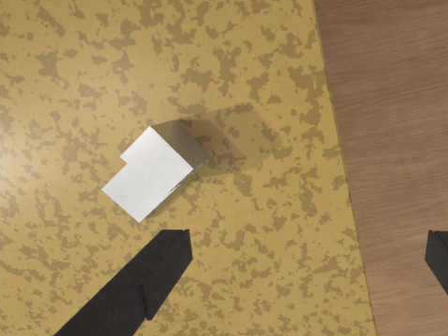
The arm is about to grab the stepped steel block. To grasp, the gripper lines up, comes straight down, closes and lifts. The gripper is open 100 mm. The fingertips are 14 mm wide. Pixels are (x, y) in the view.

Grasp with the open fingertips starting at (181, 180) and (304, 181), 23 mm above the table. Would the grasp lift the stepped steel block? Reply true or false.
false
